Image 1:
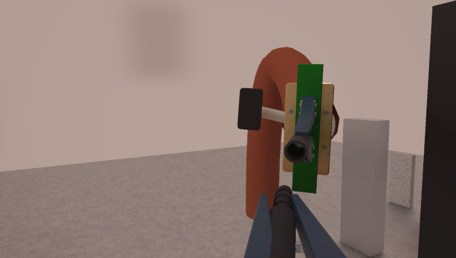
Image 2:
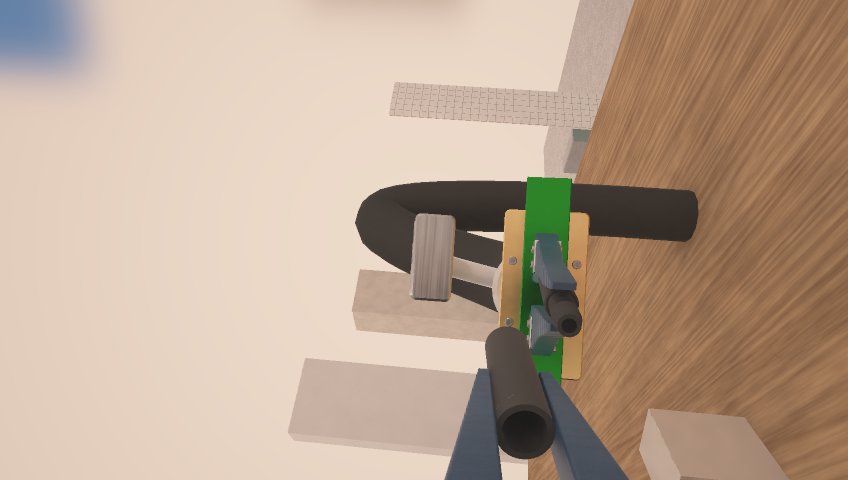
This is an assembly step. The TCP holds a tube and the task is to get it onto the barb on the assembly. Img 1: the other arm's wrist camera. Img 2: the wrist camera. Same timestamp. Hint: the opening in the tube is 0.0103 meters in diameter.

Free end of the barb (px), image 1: [284, 191]
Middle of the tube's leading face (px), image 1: [295, 151]
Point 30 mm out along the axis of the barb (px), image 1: [286, 173]
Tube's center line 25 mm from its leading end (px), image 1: [298, 145]
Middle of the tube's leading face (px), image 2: [506, 346]
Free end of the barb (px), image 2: [569, 325]
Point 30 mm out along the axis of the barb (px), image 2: [580, 355]
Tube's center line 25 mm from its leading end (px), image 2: [514, 381]
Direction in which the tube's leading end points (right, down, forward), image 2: [0.06, -0.19, 0.98]
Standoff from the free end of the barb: 11.8 mm
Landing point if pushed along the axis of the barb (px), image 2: [506, 335]
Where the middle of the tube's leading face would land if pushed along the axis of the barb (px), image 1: [295, 157]

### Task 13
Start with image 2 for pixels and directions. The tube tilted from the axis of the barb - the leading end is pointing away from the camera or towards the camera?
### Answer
Towards

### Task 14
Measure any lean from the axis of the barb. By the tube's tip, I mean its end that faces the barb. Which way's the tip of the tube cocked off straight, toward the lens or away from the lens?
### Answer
Toward

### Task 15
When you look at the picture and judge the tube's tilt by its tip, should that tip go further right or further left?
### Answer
The tip should go further right.

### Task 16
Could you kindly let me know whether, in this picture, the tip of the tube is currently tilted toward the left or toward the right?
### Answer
The tip is tilted toward the left.

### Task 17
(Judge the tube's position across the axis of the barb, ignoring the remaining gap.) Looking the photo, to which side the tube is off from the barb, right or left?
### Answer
Left

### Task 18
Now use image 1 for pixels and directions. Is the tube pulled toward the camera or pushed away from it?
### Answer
pulled

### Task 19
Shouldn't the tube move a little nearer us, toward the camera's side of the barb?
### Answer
No
